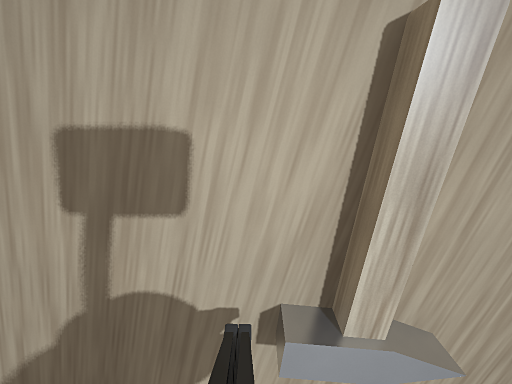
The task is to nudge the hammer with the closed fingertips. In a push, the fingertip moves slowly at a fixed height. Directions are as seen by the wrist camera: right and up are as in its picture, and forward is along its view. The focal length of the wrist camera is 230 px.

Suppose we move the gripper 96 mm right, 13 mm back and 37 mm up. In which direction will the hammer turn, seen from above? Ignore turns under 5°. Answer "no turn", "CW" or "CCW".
CW
